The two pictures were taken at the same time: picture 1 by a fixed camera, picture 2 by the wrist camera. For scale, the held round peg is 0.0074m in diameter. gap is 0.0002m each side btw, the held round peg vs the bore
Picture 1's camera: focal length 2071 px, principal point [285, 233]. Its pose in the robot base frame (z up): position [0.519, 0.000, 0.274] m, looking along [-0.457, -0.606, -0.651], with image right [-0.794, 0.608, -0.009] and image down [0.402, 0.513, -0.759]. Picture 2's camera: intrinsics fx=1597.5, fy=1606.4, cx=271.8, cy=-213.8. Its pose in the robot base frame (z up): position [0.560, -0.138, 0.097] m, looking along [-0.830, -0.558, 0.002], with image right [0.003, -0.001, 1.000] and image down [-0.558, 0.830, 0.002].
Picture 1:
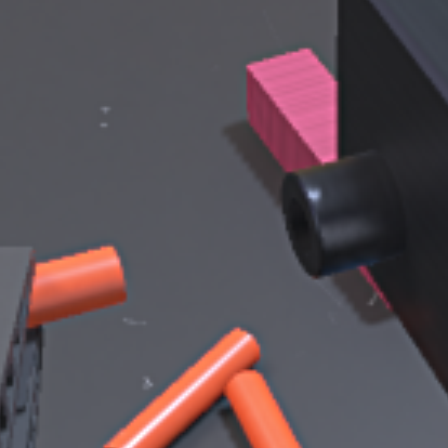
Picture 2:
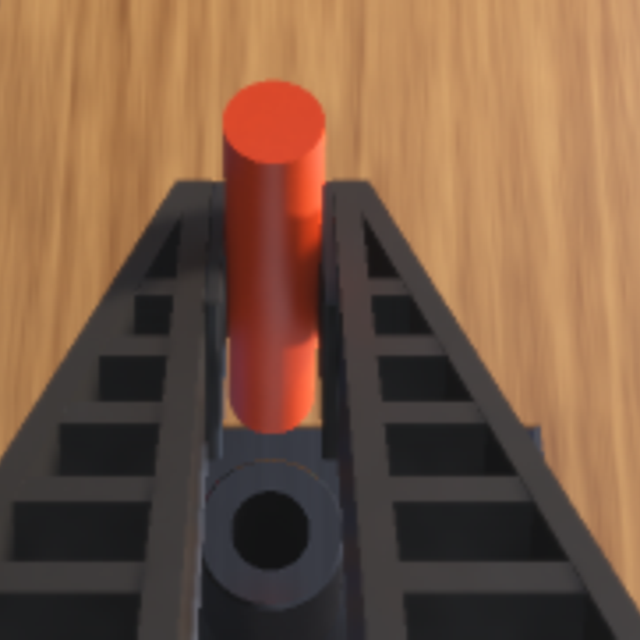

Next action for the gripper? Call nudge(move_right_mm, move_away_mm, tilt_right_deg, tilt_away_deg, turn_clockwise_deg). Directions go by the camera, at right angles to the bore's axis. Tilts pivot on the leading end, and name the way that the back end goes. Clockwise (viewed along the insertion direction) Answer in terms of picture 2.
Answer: nudge(0.0, 0.0, 0, 0, 0)
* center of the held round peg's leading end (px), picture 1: [116, 274]
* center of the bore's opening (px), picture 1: [300, 226]
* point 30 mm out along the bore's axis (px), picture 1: [82, 284]
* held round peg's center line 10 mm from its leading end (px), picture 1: [41, 294]
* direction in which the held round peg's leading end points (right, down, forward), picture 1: [0.93, -0.24, 0.28]
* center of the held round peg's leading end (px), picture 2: [271, 393]
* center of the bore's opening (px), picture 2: [270, 530]
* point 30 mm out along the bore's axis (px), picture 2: [271, 364]
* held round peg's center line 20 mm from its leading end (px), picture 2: [272, 260]
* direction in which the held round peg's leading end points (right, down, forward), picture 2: [-0.01, 0.76, 0.65]
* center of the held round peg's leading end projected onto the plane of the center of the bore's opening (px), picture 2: [270, 529]
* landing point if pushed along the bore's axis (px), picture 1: [300, 226]

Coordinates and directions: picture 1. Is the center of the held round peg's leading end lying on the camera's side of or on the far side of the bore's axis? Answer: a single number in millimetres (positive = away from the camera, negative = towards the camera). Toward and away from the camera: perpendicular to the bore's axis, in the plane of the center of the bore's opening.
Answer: 0.0
